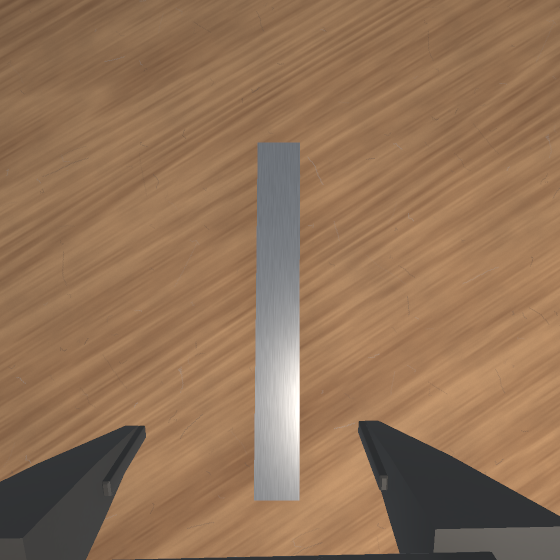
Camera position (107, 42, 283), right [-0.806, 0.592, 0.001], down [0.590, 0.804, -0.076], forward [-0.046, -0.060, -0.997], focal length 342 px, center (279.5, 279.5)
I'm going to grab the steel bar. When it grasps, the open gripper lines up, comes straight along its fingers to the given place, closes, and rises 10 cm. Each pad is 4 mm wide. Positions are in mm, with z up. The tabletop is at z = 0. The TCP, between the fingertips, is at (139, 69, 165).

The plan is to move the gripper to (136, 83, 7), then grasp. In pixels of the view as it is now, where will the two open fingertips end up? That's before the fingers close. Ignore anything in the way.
(235, 371) and (325, 369)

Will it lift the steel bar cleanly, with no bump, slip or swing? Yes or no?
No

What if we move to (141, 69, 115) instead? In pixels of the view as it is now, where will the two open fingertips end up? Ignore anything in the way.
(183, 395) and (330, 392)

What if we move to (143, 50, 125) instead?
(149, 369) and (305, 366)

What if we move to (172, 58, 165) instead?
(44, 465) and (258, 460)
